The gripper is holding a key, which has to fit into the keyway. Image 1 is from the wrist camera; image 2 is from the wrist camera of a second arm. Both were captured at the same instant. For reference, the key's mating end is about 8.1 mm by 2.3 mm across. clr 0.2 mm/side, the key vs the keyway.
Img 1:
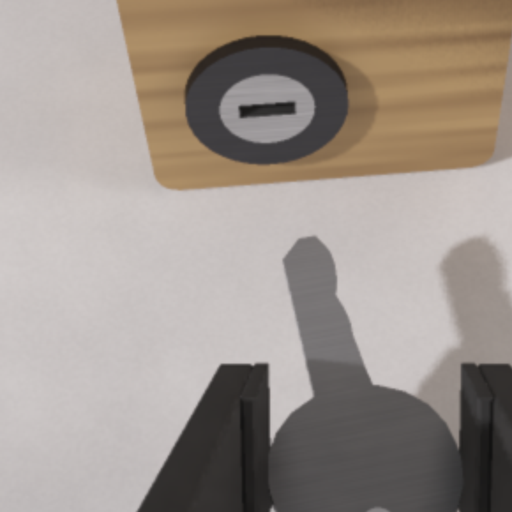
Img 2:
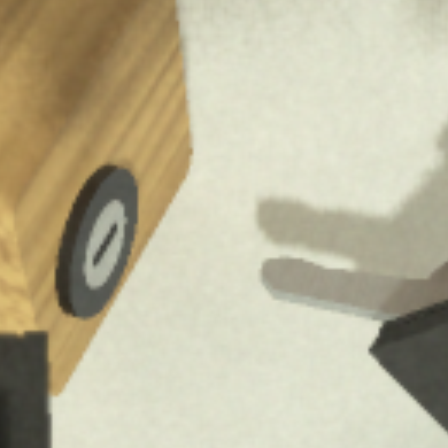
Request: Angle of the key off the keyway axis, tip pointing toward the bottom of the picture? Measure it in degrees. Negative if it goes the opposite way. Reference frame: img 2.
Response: 5
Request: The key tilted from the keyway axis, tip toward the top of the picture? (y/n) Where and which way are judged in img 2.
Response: No
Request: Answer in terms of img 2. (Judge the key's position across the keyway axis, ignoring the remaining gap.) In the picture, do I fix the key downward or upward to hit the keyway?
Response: Fix it downward in the picture.
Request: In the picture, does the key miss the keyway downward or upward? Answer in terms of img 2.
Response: It misses upward in the picture.
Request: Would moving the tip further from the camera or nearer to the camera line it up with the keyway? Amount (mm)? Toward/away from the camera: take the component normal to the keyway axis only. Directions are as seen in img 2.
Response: 2.4 mm nearer
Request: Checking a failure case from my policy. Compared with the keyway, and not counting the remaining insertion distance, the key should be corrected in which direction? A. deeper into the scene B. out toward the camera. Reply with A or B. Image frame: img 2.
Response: B
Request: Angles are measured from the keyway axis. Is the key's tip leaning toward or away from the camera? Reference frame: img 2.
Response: It's leaning toward the camera.
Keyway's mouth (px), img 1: (267, 109)
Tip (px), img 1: (307, 241)
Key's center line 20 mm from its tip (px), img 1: (337, 363)
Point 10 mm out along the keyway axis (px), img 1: (272, 161)
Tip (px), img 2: (262, 270)
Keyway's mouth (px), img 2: (105, 244)
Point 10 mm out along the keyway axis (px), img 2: (164, 262)
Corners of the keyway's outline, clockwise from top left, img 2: (115, 219), (117, 230), (94, 269), (92, 258)
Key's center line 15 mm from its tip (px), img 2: (357, 290)
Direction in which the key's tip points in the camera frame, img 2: [-0.97, -0.21, 0.15]
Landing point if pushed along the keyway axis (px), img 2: (115, 227)
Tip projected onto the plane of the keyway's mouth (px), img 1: (293, 108)
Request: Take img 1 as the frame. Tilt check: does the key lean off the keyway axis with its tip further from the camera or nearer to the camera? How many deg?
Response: 1° nearer
